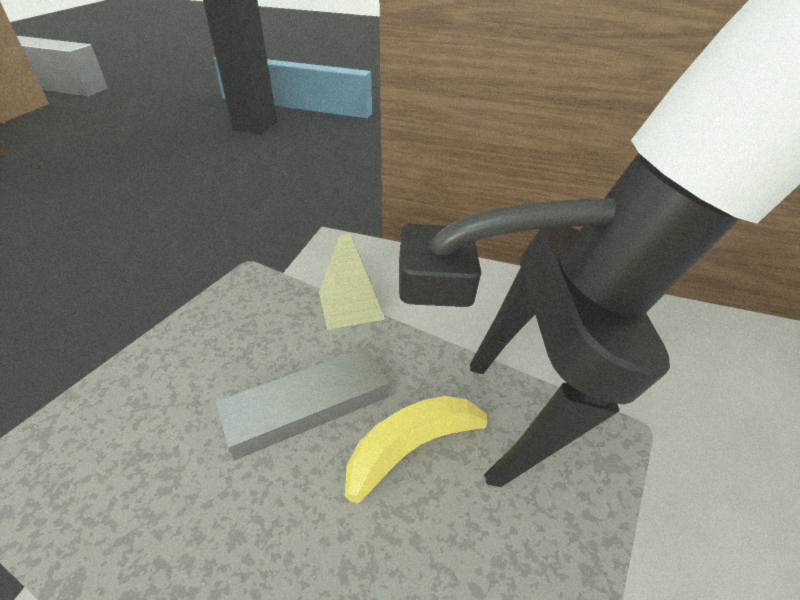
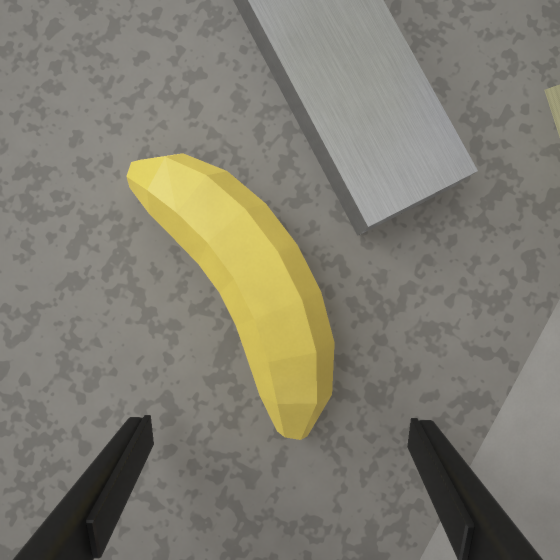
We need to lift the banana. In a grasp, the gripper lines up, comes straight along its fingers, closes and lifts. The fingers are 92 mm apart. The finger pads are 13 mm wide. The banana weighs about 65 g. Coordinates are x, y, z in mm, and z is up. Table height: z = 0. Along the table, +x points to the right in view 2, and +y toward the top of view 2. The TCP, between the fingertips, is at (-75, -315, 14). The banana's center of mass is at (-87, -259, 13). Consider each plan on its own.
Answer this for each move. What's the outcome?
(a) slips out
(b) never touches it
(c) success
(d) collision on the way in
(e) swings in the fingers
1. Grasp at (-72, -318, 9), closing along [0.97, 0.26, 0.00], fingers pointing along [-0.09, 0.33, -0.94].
a
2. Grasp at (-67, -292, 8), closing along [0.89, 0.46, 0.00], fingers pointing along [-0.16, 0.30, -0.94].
c
